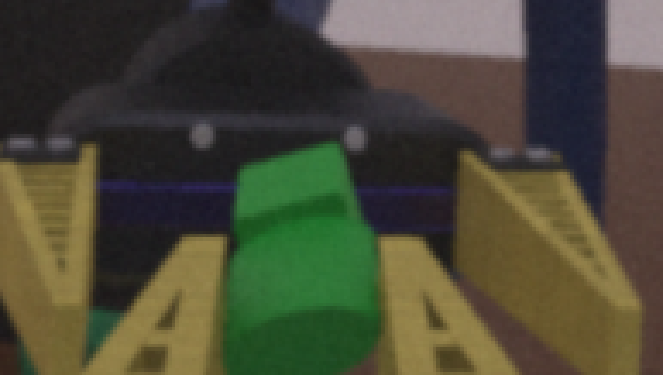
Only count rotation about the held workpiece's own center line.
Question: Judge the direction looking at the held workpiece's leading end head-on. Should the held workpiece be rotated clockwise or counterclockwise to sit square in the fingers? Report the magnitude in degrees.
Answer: Counterclockwise, 16.5°
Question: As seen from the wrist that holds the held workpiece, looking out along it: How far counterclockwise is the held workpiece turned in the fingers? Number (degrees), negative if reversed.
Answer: 16.5
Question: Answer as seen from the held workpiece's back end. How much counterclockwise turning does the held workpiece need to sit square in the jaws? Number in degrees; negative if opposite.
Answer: -16.5
